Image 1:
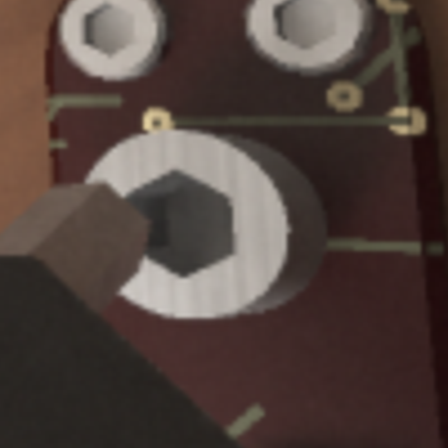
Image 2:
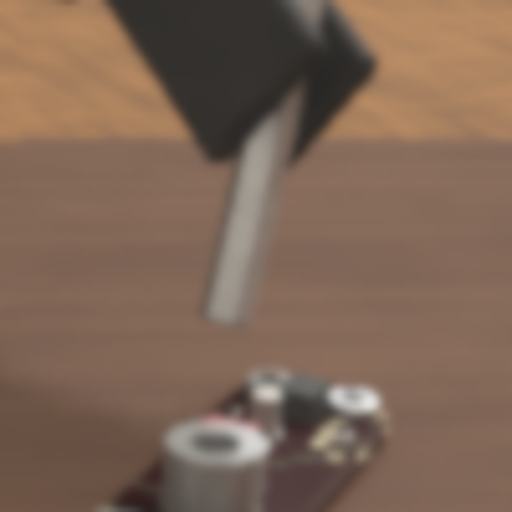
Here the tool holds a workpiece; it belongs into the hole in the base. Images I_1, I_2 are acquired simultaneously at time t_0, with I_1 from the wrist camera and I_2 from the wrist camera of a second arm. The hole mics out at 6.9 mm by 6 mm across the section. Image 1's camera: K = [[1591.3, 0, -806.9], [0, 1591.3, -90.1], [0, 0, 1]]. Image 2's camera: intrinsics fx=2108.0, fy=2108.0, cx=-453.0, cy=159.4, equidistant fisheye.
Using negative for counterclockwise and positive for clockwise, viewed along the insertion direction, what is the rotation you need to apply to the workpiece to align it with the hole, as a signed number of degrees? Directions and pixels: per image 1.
-21°
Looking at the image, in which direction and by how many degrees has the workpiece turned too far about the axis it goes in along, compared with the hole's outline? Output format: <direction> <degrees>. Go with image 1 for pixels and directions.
clockwise 21
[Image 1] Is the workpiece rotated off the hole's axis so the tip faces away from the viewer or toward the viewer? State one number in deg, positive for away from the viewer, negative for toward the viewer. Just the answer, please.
-4
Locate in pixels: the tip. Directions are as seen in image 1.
[97, 225]
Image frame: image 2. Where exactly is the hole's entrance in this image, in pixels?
[216, 442]
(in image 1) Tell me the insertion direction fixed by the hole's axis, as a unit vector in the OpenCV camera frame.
[0.75, 0.12, 0.65]
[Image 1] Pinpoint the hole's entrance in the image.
[179, 223]
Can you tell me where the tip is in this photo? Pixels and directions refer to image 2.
[223, 323]
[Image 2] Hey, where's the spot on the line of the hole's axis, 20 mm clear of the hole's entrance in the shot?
[229, 280]
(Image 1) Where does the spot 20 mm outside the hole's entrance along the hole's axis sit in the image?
[55, 224]
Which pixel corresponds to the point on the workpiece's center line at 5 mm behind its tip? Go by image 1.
[63, 258]
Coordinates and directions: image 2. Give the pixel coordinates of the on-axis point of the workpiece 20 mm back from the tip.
[263, 150]
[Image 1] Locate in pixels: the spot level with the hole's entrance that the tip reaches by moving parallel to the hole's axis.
[184, 224]
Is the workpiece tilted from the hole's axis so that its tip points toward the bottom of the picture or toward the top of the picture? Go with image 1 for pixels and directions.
up
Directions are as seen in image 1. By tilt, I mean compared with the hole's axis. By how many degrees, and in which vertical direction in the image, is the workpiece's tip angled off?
21° up
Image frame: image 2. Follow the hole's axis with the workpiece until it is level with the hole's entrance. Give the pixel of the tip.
[214, 441]
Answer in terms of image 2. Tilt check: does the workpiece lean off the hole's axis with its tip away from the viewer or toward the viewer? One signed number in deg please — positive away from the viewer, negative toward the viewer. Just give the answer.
-19
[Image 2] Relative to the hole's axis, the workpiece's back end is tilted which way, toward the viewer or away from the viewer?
away
